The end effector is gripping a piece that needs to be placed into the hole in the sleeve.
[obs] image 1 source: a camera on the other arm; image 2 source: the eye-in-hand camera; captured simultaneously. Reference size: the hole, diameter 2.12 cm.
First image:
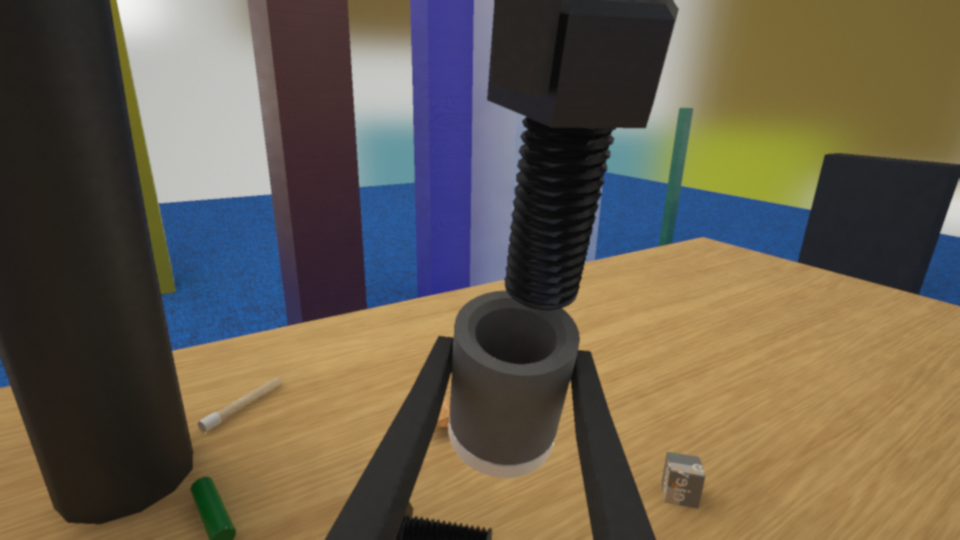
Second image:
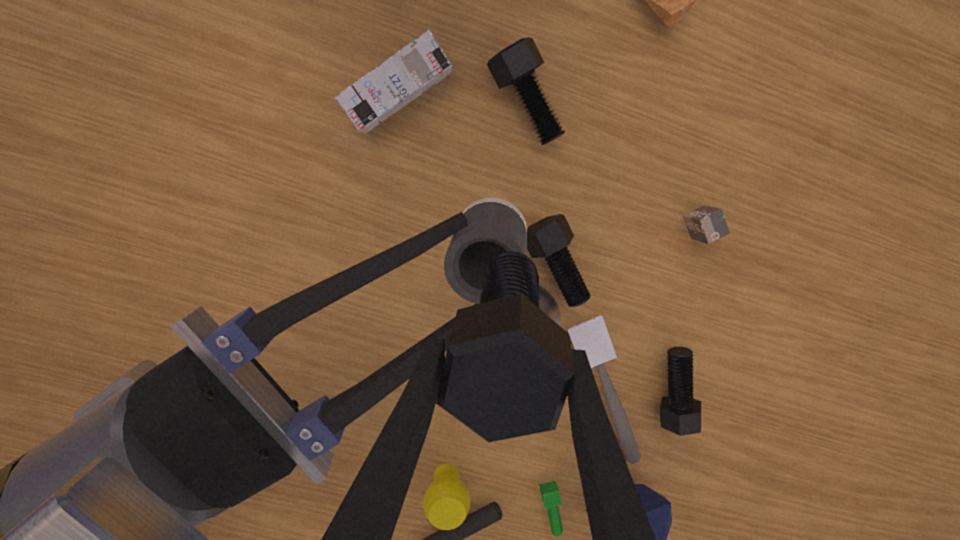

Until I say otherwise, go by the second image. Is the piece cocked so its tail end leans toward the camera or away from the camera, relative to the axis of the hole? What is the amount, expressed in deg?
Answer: 0°
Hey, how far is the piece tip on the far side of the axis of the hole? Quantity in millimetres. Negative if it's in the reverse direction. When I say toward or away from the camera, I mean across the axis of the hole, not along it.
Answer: -1.9
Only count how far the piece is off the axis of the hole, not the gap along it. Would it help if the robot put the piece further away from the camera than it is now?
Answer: Yes
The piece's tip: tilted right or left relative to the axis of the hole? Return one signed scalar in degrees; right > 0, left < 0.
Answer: 0
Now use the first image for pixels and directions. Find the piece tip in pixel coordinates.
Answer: (540, 288)
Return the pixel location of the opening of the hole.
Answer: (517, 328)
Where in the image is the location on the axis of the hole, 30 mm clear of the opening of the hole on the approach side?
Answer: (532, 226)
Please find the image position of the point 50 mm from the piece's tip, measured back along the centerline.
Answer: (574, 92)
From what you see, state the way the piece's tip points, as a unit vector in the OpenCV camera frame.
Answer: [-0.07, 0.82, 0.57]
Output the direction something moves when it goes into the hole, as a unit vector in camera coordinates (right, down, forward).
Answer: [-0.07, 0.82, 0.57]
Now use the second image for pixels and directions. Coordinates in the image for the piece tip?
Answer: (511, 275)
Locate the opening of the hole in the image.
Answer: (485, 268)
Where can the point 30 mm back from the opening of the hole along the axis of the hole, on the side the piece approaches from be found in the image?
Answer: (478, 306)
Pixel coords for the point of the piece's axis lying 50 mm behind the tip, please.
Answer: (505, 352)
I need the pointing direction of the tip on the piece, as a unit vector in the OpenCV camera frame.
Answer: [0.09, -0.42, 0.90]
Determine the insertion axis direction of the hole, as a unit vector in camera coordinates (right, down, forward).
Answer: [0.09, -0.42, 0.90]
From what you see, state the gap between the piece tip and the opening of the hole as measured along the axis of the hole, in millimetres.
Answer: 6.8 mm
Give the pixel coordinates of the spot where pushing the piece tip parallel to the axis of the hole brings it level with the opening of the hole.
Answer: (512, 267)
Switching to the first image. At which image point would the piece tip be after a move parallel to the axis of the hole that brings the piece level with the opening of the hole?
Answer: (537, 308)
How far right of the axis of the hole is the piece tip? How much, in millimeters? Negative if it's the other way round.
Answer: 4.3
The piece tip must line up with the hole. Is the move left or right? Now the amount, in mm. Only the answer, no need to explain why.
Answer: left, 4.3 mm
